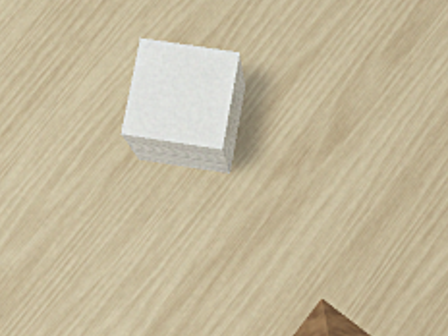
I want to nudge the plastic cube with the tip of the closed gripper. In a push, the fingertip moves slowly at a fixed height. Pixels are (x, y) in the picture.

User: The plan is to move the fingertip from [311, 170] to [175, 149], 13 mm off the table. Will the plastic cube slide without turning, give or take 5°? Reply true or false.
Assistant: false
